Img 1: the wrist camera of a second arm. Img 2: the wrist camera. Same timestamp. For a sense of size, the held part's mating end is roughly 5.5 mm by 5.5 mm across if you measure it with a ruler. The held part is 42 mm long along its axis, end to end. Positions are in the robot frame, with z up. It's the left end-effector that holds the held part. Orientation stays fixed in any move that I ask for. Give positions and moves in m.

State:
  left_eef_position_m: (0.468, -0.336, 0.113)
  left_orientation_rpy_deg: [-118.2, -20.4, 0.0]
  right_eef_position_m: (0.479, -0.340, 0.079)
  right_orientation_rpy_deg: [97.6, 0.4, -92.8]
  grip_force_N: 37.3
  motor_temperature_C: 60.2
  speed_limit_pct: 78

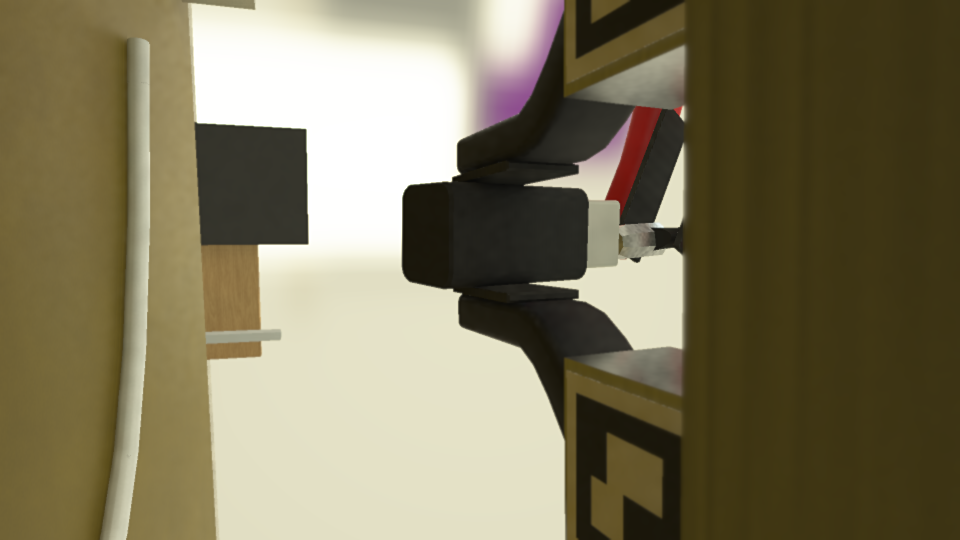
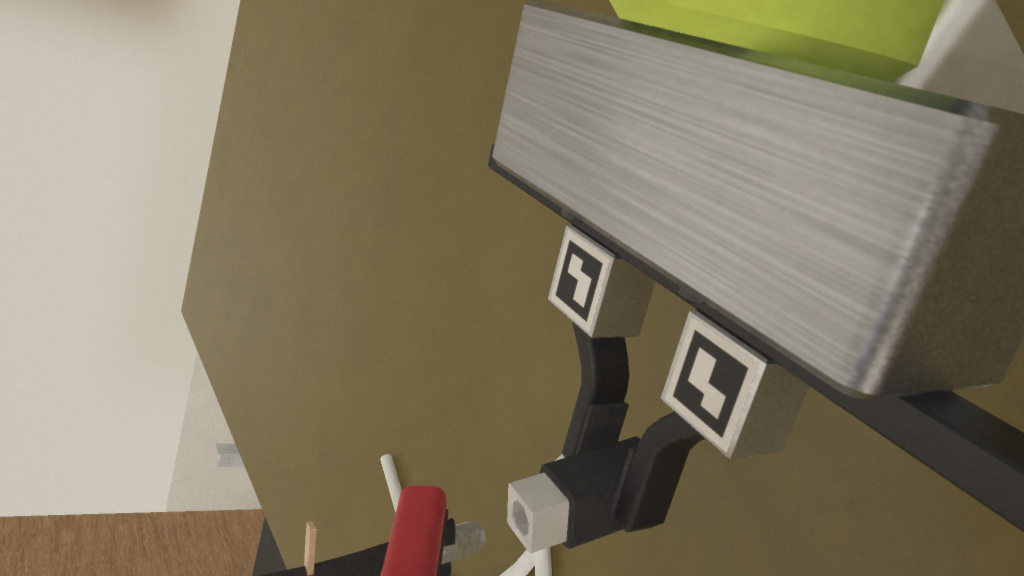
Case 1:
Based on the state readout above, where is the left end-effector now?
(0.468, -0.336, 0.113)
